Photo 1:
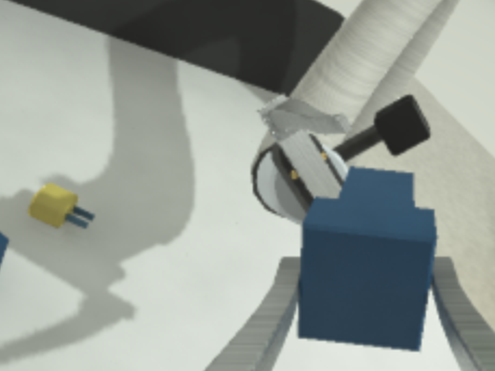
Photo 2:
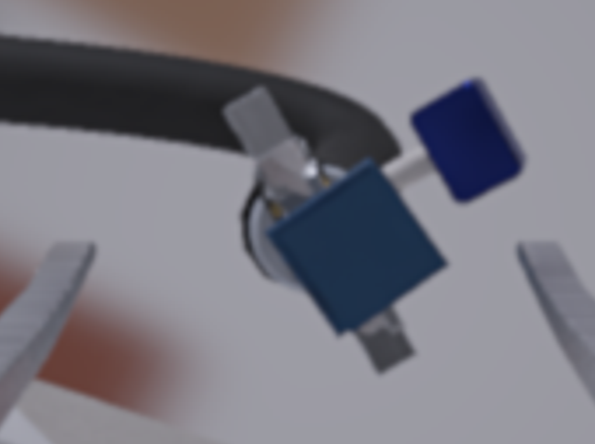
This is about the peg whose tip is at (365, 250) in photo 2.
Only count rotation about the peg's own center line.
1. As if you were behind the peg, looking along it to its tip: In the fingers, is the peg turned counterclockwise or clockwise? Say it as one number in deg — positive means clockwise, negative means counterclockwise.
5

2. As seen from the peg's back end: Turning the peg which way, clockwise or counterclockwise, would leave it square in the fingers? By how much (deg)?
5° counterclockwise

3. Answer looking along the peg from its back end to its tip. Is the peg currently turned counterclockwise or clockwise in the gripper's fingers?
clockwise

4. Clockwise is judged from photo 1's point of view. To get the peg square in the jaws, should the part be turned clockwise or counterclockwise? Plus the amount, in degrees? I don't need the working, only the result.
5° counterclockwise
